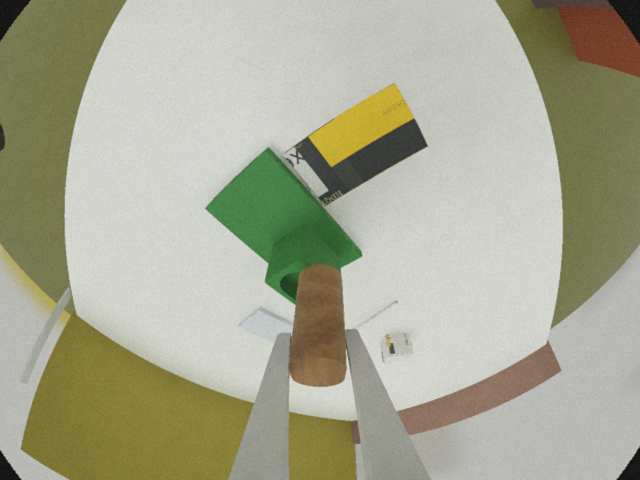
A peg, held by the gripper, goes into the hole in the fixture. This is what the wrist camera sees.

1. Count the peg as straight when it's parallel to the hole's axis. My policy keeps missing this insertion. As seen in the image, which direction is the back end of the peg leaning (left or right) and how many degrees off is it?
Left, 2 degrees

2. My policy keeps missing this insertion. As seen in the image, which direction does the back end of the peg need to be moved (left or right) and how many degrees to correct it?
Right, 2 degrees

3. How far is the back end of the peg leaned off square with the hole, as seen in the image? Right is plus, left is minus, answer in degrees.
-2°

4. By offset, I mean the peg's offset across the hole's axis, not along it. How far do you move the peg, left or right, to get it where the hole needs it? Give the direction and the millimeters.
9.8 mm left

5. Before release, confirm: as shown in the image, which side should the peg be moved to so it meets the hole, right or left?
Left

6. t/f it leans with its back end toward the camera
true

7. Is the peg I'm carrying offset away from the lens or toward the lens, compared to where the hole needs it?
It's offset toward the lens.

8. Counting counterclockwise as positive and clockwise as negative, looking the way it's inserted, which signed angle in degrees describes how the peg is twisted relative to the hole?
-36°

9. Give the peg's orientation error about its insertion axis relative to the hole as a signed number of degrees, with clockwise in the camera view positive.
36°
